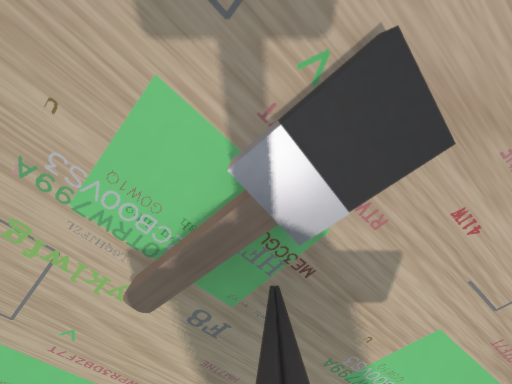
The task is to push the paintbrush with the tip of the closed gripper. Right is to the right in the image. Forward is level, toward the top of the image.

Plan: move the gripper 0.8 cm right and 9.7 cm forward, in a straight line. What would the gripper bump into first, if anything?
The paintbrush
